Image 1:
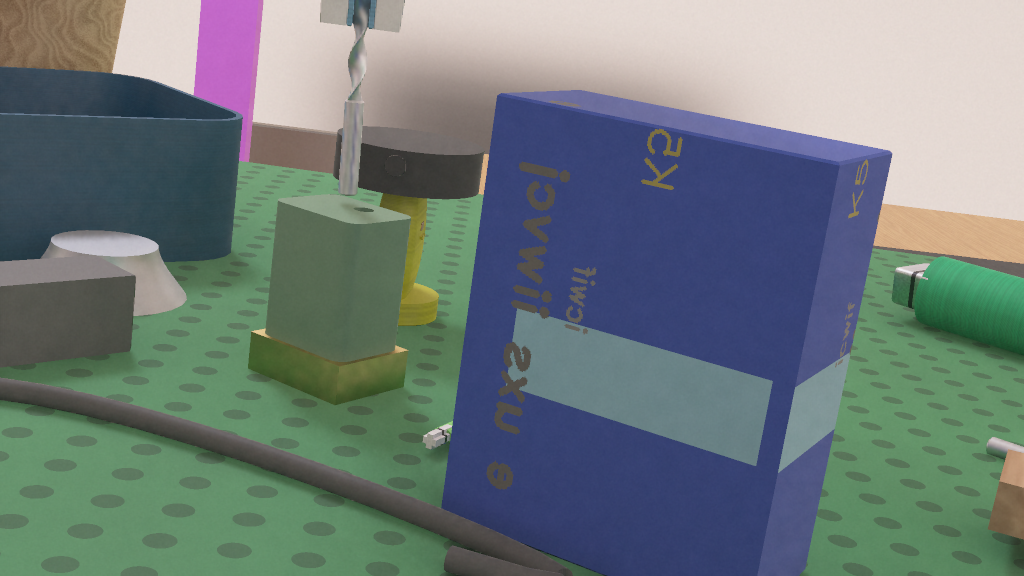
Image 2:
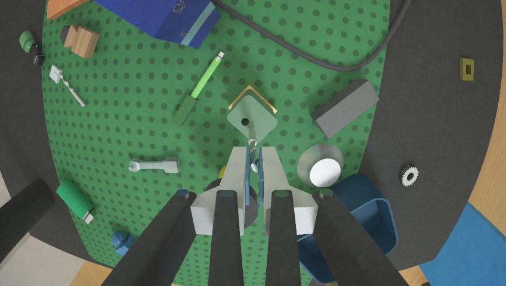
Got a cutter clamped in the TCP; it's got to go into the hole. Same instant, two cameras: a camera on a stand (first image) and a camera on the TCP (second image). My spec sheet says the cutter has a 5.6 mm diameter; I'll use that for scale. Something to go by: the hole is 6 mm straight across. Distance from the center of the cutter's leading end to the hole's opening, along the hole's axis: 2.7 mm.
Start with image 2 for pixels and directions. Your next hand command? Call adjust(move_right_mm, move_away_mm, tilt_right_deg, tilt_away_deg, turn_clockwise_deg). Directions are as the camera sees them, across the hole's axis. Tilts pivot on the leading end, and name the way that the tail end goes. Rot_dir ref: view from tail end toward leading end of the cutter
adjust(-5.6, -5.4, -2, 0, 0)
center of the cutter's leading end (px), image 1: (347, 194)
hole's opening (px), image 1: (363, 209)
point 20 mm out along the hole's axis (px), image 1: (371, 141)
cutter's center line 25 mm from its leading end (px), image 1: (354, 108)
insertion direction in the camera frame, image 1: [-0.14, 0.96, 0.24]
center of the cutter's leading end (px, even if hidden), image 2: (251, 130)
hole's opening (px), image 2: (245, 121)
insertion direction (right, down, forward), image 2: [0.00, -0.35, 0.94]
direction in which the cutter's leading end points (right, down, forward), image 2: [-0.03, -0.35, 0.94]
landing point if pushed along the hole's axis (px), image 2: (251, 129)
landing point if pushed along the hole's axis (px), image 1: (346, 203)
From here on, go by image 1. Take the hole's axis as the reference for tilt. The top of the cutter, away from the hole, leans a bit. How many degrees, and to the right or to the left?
2° to the left
